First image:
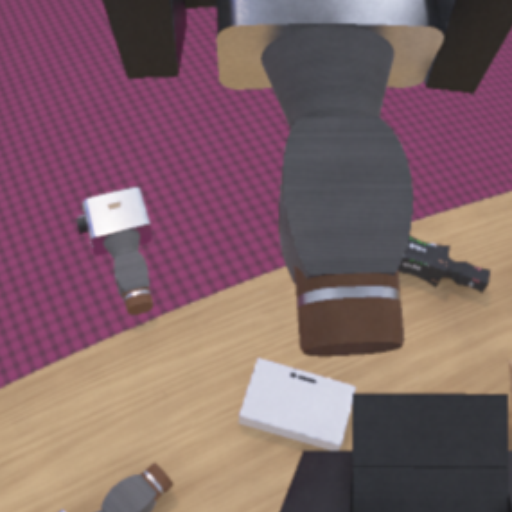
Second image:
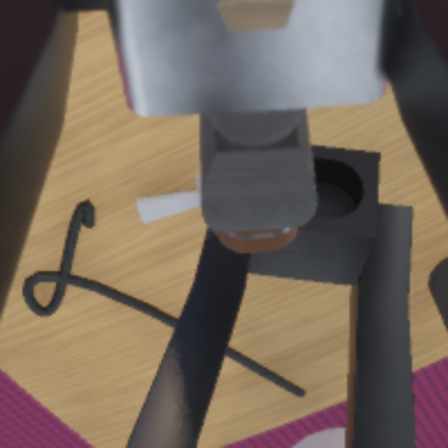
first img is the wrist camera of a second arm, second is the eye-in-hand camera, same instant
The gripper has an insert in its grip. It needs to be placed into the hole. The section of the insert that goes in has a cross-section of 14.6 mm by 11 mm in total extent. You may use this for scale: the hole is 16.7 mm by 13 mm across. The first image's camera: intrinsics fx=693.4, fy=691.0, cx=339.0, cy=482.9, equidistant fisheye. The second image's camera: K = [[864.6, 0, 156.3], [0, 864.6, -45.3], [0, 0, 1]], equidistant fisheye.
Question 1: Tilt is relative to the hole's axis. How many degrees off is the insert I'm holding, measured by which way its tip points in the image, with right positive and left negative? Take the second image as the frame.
4°

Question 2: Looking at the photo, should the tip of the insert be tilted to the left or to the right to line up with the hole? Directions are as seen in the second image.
To the left.

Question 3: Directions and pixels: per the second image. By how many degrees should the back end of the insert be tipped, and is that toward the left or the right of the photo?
4°, toward the right.

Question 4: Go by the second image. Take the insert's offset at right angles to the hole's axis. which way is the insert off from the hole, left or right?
left

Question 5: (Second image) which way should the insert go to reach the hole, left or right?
right

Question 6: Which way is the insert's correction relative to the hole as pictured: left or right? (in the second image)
Right

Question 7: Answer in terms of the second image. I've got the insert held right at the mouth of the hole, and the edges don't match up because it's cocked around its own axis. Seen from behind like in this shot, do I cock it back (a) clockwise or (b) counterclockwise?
a

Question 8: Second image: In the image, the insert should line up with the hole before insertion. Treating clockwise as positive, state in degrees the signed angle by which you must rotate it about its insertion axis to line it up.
+10°

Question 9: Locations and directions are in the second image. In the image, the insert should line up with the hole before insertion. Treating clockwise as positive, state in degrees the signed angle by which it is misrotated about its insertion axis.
-10°

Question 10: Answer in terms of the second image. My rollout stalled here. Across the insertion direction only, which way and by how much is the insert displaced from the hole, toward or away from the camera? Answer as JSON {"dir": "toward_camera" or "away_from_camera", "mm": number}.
{"dir": "toward_camera", "mm": 13.7}

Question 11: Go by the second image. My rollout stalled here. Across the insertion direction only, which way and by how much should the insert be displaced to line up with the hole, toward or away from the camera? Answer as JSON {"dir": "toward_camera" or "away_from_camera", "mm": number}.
{"dir": "away_from_camera", "mm": 13.7}
